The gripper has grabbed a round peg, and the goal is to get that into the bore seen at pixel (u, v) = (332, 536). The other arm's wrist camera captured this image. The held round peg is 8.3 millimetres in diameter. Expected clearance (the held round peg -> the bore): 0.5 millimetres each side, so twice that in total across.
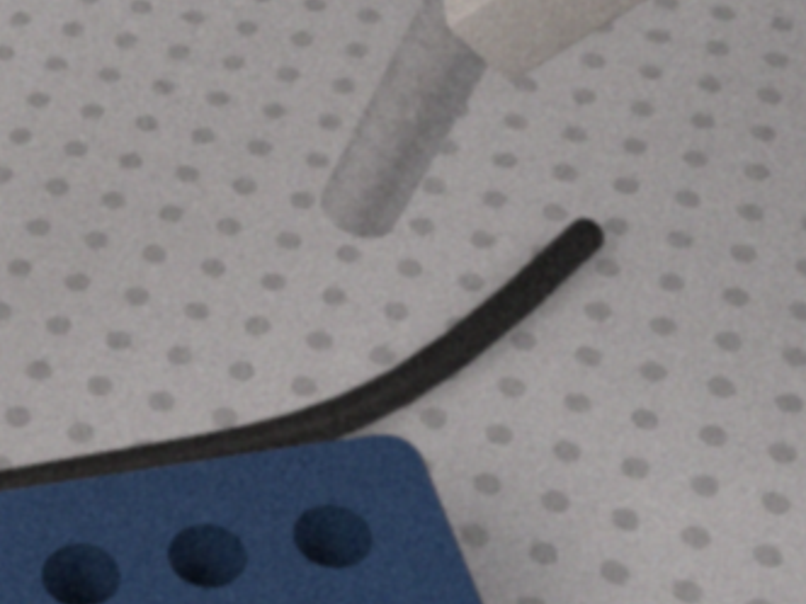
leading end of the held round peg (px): (358, 208)
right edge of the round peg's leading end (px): (396, 222)
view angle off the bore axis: 37°
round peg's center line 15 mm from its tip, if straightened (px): (384, 92)
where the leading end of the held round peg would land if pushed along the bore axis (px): (301, 465)
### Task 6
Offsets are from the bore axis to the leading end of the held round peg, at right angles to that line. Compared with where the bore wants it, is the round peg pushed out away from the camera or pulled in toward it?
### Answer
Pushed out
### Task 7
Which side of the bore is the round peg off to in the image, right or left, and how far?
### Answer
Left, 5 mm
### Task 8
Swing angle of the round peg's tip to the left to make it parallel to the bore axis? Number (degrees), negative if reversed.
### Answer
-13
